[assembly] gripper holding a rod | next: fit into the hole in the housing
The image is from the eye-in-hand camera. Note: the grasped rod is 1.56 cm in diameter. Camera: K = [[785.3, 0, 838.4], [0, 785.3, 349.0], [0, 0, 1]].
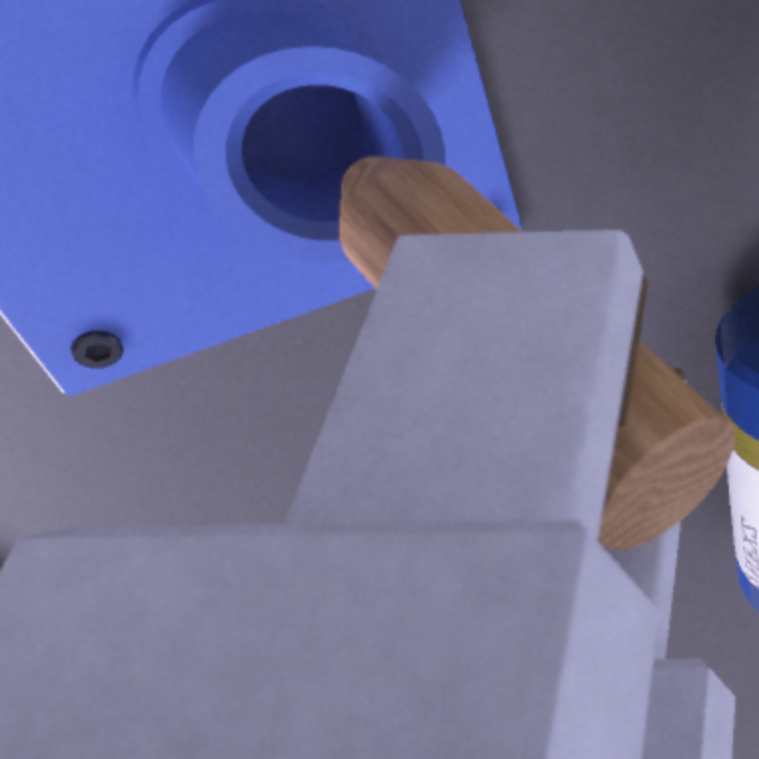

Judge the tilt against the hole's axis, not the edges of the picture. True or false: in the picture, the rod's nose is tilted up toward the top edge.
True
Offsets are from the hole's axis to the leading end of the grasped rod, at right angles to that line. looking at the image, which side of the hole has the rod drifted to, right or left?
right
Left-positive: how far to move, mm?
3 mm
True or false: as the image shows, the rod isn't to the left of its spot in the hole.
True
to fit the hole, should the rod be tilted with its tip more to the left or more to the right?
right
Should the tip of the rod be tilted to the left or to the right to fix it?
The tip should be tilted to the right.
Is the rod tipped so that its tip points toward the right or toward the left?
Its tip points toward the left.
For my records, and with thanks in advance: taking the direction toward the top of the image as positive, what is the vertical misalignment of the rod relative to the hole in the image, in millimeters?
-3 mm
